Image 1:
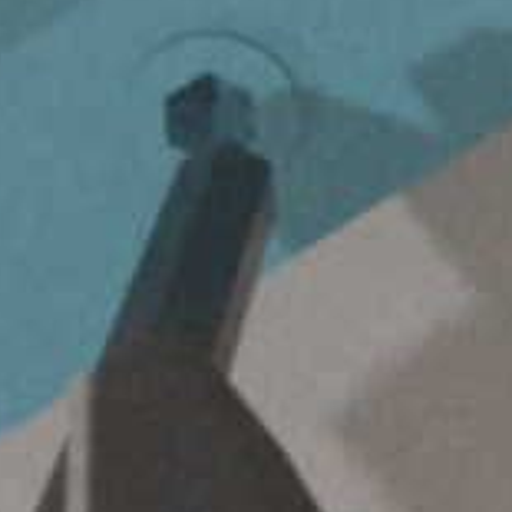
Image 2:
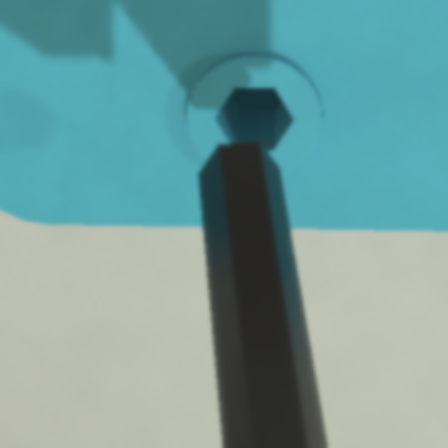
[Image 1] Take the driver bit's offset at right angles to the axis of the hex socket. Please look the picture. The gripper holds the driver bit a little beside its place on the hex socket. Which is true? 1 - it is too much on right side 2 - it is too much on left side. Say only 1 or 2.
1
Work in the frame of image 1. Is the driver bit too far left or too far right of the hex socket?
right
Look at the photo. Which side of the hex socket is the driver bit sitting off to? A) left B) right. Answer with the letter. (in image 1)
B
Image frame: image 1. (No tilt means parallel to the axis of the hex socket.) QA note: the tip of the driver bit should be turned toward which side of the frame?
Left
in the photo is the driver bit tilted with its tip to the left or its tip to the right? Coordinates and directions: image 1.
right
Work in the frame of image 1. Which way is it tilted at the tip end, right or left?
right
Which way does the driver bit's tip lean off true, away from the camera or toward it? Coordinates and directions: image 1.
Away
